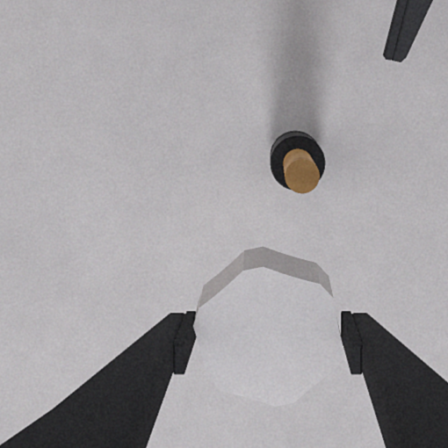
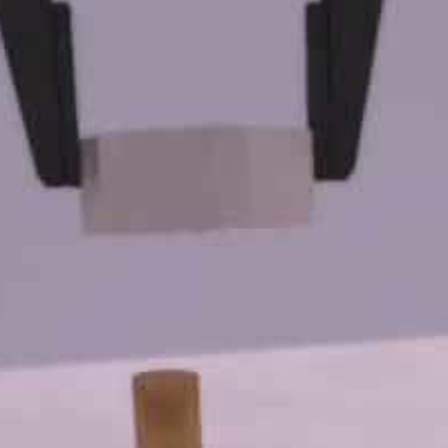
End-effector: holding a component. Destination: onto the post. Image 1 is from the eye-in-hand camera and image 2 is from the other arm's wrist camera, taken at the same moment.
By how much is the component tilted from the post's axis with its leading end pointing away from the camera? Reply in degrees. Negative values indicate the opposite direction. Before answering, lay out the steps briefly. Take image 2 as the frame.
If it were straight, the component would be seen about 83° from end-on
It's seen about 91° from end-on
Its back end leans 91 - 83 = 8° away from the camera, so its leading end points toward the camera
Answer: -8
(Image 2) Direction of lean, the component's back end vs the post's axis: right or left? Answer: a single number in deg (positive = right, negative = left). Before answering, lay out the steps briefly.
Leading end at [200, 232]
10 mm back along its center line: [195, 162]
If it were straight, that would be at [197, 162]
The difference has a component of 1.7 px left
At about 6.89 px/mm, that's 1.7 / 6.89 = 0.2 mm
Its back end leans asin(0.2 / 10) = 1° that way, so its leading end points right
Answer: -1
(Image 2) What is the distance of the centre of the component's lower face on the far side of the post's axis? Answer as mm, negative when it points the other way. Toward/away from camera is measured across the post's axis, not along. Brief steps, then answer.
Leading end at [200, 232], post at [165, 376]
Gap along the axis ≈ 14.3 mm
Pushed straight on, it lands at [204, 328]
Its miss has a component of 46.8 px away from the camera
Scale that way ≈ 1.45 px/mm
Offset = 46.8 / 1.45 = 32.3 mm
Answer: 32.3
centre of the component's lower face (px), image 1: [268, 313]
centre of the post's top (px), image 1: [302, 176]
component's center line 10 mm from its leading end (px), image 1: [269, 331]
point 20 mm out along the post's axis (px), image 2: [157, 221]
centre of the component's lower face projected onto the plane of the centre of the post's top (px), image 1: [269, 298]
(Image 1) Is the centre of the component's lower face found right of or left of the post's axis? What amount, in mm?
8.4 mm left
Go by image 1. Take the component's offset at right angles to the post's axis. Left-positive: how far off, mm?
8.4 mm
